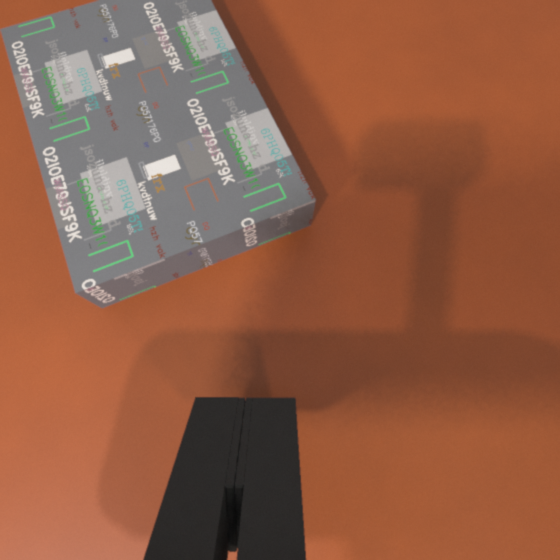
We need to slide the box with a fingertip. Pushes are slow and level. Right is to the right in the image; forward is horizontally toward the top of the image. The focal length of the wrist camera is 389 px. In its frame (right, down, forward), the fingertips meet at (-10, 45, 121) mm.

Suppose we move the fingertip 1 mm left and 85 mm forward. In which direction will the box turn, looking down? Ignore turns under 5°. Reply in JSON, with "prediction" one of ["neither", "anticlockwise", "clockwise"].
{"prediction": "anticlockwise"}

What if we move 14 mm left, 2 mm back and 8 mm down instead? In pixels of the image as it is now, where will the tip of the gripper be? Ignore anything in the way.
(205, 431)
